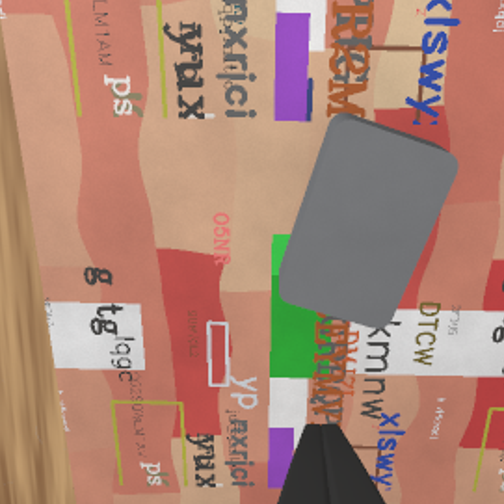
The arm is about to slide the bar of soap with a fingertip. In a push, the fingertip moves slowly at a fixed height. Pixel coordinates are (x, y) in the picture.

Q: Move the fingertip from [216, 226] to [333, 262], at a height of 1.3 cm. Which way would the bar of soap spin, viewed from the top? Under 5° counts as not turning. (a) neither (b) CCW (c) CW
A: b
